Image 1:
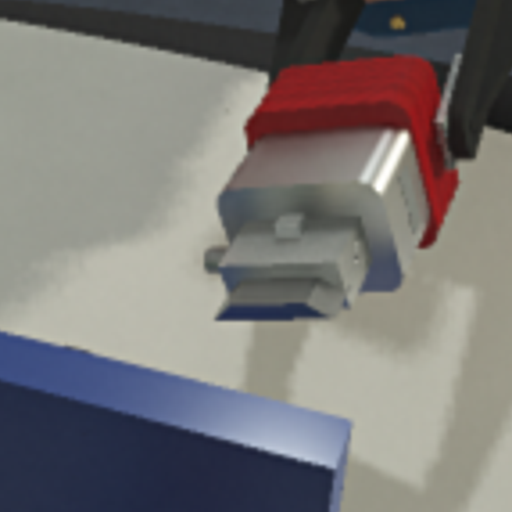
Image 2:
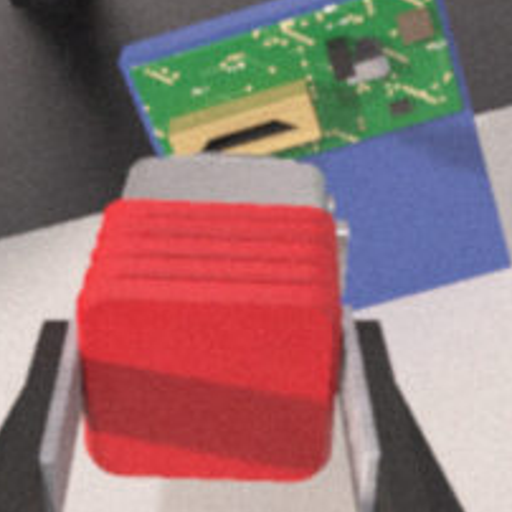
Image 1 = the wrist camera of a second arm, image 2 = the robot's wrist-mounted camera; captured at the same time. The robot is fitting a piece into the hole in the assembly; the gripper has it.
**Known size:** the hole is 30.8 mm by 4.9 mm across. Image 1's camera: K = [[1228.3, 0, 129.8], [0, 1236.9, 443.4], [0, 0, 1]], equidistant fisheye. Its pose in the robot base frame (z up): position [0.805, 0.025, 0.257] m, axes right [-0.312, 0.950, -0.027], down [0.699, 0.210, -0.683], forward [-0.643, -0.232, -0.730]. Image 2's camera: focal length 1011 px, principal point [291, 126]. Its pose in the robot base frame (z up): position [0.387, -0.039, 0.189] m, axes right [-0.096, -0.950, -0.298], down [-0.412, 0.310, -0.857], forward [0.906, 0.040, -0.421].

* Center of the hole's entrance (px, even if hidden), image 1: [224, 435]
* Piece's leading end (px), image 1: [269, 312]
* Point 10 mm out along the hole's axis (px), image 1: [239, 402]
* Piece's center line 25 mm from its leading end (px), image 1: [305, 247]
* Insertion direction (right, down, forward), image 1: [-0.37, 0.69, -0.63]
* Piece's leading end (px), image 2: [234, 161]
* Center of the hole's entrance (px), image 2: [245, 136]
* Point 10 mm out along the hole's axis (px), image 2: [244, 153]
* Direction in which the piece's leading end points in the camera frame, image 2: [0.00, -0.45, 0.90]
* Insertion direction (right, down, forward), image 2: [-0.04, -0.43, 0.90]
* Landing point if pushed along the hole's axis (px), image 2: [235, 109]
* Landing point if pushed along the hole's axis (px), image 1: [225, 405]

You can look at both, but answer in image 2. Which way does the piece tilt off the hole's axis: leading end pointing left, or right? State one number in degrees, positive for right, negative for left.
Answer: 2

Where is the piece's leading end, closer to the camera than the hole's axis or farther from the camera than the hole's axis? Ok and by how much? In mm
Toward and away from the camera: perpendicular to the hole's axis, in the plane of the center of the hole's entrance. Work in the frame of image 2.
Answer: 8.1 mm closer

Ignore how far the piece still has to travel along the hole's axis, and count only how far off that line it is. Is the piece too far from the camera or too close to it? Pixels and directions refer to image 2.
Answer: Too close to the camera, by 8.1 mm.

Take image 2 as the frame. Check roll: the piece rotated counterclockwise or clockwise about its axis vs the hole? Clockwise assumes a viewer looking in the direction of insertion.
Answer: Clockwise

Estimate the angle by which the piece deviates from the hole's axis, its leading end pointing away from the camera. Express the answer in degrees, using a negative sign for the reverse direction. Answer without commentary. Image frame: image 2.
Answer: -1

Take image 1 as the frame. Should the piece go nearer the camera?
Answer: No

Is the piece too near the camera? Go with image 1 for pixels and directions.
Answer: Yes
